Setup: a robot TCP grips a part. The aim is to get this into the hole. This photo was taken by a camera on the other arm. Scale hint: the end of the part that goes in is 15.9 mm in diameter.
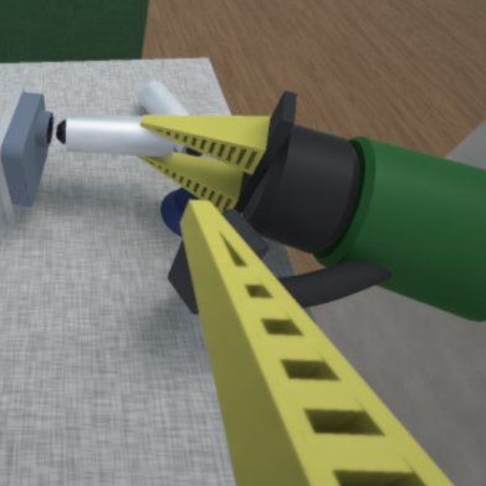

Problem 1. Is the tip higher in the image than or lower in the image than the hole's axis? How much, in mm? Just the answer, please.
0 mm

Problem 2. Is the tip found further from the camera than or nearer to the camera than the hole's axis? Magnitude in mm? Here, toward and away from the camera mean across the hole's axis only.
Unclear from this view: somewhere between 10 mm nearer and 8 mm further. A closer look or another angle would help.

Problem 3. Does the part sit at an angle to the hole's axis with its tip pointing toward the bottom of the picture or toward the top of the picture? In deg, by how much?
Down, 4°

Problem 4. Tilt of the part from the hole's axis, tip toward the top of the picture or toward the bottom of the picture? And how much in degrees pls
Down, 4°

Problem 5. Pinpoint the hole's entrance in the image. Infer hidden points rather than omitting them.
(50, 129)

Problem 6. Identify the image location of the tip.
(56, 131)

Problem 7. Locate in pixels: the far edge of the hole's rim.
(52, 130)

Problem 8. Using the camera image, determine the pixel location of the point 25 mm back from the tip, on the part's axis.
(94, 133)

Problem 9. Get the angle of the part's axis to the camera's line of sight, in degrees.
85°

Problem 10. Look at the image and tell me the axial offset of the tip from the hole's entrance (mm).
4 mm

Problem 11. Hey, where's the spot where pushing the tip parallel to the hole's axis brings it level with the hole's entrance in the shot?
(51, 130)

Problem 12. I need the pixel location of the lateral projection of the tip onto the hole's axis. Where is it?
(55, 130)
